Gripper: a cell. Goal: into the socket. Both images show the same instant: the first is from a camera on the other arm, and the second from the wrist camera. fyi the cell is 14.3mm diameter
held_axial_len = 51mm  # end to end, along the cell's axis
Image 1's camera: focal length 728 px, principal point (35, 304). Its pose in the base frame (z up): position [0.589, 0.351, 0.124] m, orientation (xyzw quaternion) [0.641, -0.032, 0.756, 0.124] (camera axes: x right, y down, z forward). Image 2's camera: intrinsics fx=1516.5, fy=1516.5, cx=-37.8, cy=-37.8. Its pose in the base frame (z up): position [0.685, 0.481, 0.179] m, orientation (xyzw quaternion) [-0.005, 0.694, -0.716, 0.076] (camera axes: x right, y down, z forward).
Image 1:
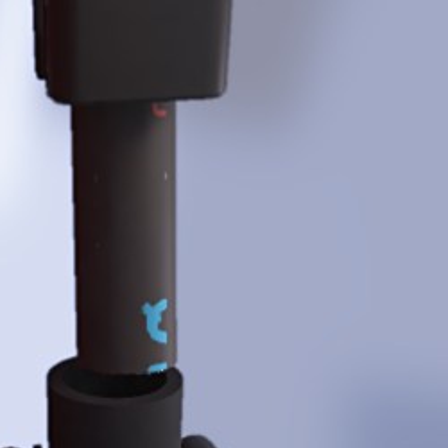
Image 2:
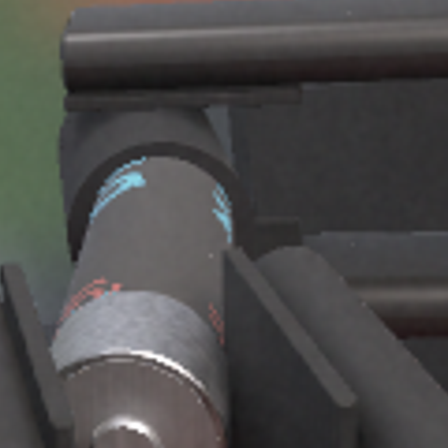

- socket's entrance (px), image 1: (114, 376)
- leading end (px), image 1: (126, 363)
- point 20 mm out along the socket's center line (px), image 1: (115, 239)
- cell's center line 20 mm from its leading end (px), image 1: (124, 222)
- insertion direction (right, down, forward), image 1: [0.02, 0.95, 0.30]
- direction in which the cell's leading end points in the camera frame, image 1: [0.03, 0.99, 0.15]
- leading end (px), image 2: (162, 223)
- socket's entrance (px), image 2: (161, 233)
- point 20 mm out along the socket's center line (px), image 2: (183, 304)
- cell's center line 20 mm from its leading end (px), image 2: (151, 293)
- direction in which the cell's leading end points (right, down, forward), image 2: [0.18, -0.15, 0.97]
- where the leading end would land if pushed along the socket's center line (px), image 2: (160, 217)
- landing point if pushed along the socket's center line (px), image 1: (125, 375)
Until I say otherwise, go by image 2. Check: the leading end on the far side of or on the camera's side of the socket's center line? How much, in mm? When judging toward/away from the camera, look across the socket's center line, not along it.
1.7 mm to the camera's side
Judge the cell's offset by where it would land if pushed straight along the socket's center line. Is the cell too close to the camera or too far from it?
Too close
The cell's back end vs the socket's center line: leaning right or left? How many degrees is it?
8.3° left
